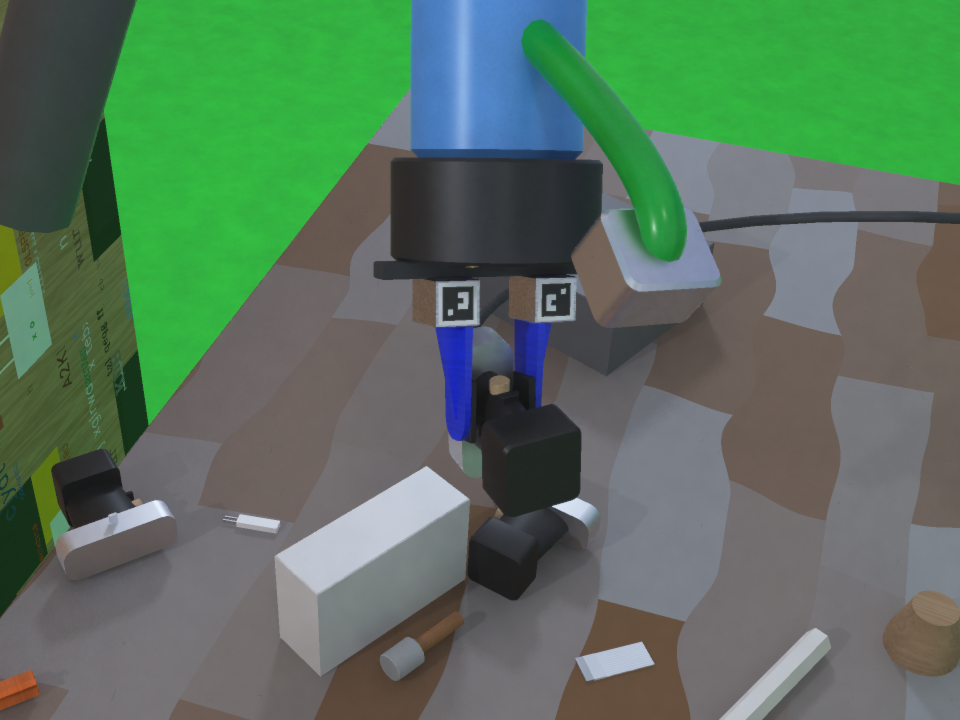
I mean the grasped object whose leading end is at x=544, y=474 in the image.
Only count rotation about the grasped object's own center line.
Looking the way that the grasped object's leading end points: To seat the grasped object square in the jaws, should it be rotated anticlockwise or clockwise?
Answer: Anticlockwise
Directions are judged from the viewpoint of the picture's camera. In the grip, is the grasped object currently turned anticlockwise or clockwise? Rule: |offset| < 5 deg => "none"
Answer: Anticlockwise
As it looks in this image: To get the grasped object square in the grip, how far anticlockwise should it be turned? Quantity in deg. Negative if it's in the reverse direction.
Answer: -11
